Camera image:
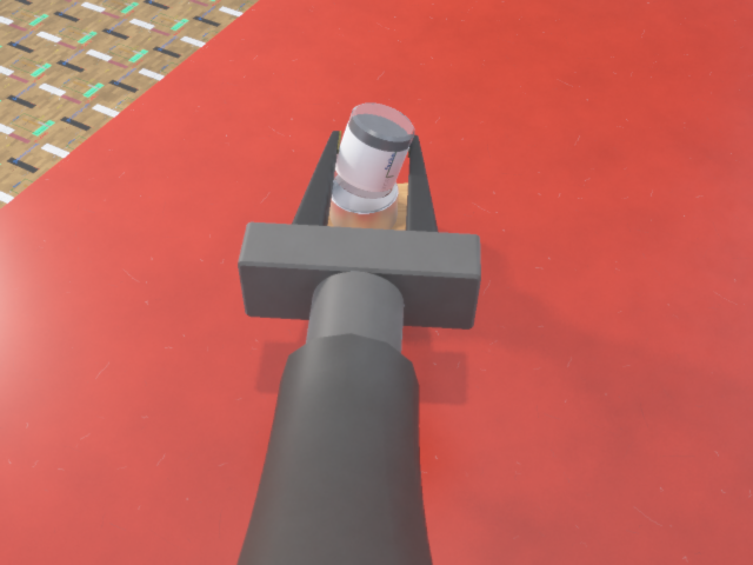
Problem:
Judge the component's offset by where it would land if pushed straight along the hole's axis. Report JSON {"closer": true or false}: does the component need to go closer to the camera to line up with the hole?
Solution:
{"closer": false}
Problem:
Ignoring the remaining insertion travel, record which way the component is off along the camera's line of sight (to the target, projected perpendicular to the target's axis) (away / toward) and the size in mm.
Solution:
Toward, 8 mm
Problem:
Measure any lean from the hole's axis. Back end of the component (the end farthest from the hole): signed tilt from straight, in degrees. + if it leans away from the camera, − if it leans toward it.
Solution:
8°
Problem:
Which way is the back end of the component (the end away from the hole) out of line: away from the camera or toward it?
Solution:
Away from the camera
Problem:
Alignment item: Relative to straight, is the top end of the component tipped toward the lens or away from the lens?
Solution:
The top end is tipped 8° away from the lens.
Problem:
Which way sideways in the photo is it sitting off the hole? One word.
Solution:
left
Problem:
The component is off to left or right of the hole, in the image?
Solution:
Left
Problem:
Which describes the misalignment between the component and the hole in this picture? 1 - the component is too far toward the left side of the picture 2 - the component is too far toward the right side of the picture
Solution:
1
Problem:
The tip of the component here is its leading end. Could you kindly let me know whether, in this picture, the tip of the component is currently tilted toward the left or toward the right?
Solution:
The tip is tilted toward the left.
